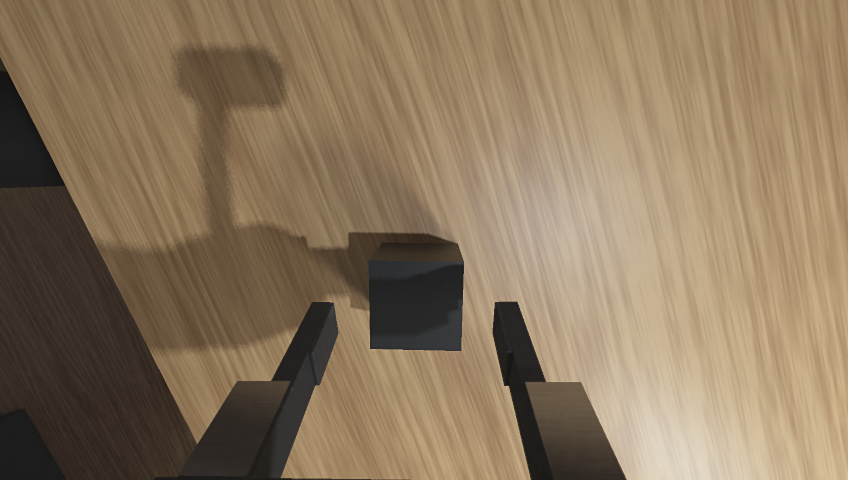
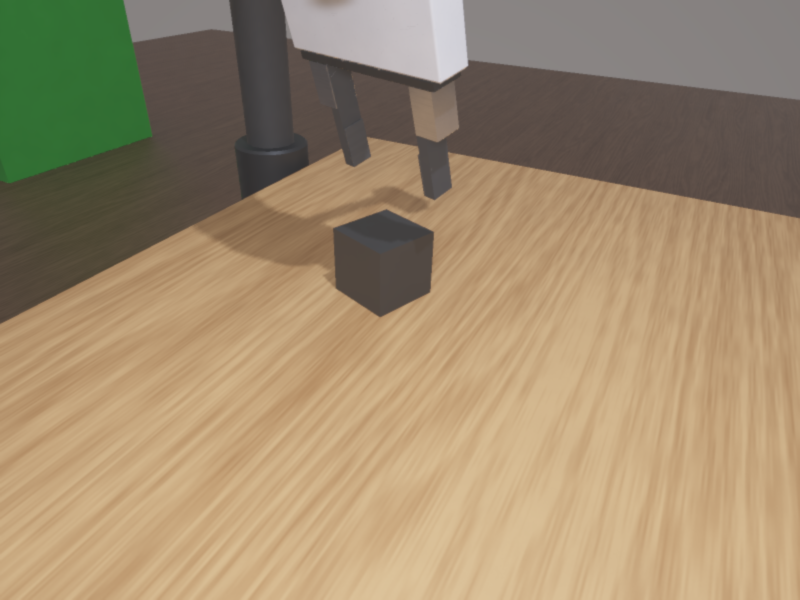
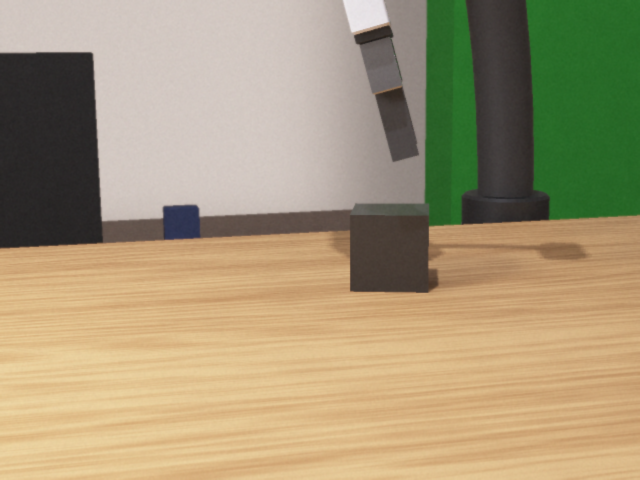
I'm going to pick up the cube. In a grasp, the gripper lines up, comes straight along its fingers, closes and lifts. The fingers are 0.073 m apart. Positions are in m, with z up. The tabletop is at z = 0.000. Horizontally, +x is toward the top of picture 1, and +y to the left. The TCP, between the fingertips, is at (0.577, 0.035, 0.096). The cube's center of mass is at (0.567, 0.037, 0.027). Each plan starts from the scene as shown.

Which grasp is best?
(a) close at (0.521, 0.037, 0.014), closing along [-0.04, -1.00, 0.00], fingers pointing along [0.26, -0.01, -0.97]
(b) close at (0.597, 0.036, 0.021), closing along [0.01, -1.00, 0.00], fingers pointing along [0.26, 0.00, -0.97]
(b)

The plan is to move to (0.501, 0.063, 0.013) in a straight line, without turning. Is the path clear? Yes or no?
No

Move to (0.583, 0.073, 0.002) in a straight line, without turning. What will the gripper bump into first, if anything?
The cube

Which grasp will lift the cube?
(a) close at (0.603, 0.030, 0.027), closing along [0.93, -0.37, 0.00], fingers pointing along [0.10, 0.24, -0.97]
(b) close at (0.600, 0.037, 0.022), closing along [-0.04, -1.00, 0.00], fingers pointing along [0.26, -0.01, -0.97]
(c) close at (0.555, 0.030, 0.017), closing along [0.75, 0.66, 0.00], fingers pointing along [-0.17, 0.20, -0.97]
(b)

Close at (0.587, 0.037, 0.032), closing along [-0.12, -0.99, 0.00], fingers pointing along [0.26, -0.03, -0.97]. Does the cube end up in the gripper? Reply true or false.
true

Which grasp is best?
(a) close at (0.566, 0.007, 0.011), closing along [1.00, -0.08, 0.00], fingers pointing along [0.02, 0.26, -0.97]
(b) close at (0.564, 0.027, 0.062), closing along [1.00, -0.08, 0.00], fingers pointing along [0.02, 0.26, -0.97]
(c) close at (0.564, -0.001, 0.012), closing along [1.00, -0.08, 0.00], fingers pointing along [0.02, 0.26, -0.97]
(a)

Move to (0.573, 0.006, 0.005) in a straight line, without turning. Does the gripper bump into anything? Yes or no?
Yes
